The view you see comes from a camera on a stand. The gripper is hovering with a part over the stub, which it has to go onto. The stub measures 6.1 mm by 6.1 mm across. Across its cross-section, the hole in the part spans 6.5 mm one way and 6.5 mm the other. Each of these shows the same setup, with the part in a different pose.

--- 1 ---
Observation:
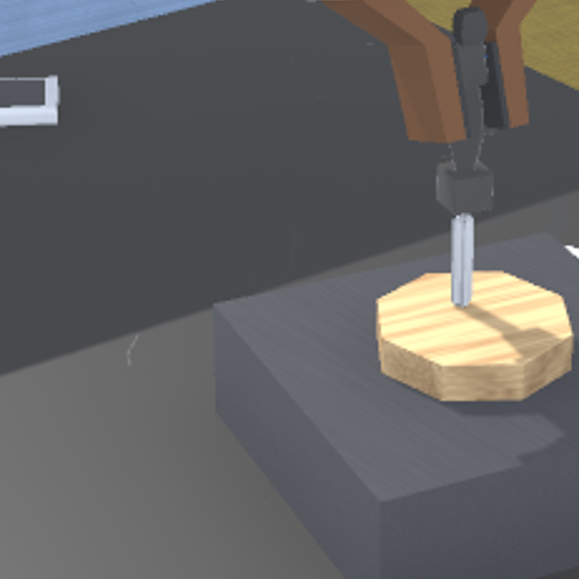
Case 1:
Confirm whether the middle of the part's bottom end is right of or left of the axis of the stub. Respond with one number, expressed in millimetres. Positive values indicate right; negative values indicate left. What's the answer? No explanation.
0.1
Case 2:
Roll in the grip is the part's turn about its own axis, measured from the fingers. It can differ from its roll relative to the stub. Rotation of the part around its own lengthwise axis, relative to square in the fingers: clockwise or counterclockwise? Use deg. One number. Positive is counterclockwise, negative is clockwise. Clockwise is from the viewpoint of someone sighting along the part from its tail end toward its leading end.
-5
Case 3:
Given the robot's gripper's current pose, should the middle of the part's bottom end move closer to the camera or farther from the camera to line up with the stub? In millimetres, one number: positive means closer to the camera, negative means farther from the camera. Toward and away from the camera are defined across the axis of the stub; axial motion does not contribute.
0.2
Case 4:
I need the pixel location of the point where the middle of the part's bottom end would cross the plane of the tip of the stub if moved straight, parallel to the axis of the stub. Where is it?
(463, 215)

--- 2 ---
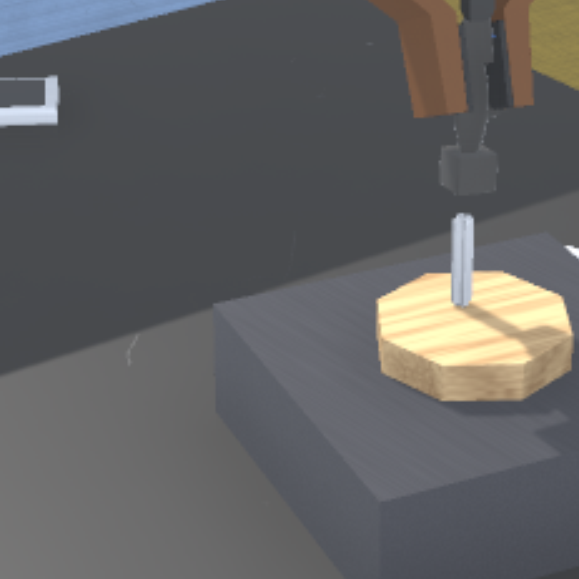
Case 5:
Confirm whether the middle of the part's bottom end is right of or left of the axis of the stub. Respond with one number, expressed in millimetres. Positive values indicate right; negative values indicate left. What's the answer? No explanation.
0.8
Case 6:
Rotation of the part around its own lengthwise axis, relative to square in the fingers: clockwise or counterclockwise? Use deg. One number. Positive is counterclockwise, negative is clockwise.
0
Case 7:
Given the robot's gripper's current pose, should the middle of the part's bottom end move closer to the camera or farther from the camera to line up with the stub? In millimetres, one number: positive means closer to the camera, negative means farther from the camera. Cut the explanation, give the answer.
3.3
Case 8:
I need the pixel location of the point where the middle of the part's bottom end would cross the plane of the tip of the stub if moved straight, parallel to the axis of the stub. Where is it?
(466, 210)

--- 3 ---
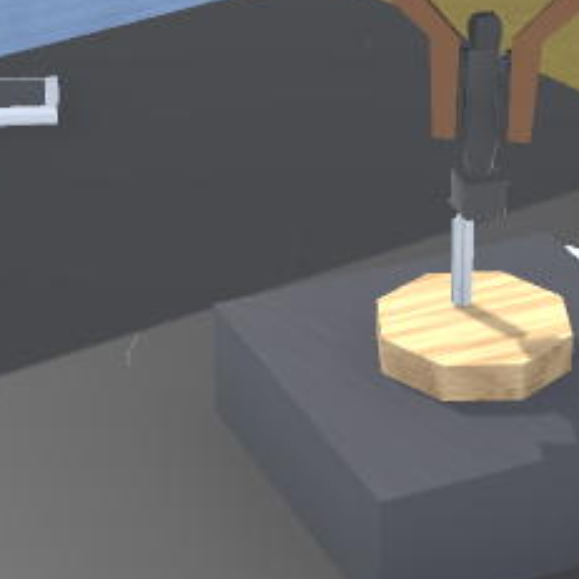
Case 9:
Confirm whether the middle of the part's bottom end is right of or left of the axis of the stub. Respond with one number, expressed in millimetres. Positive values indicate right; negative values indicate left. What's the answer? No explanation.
4.0
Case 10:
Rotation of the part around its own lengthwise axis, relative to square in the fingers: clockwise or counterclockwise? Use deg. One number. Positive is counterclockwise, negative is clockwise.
25
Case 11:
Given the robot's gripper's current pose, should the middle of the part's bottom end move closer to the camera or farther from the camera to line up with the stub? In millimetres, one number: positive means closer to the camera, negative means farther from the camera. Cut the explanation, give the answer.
-4.1
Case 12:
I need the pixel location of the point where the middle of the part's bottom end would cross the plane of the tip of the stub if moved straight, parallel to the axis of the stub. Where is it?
(477, 222)
